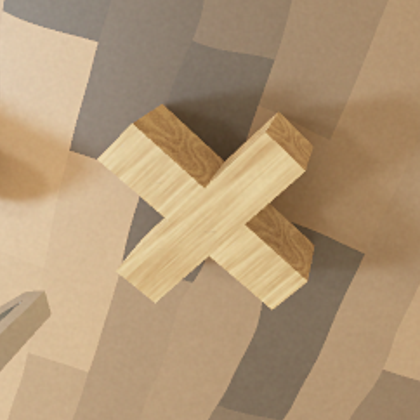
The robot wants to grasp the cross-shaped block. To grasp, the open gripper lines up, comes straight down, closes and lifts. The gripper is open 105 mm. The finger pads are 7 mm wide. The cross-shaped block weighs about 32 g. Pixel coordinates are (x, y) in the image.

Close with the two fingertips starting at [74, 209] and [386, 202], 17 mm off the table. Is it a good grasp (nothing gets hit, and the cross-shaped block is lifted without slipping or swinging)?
Yes
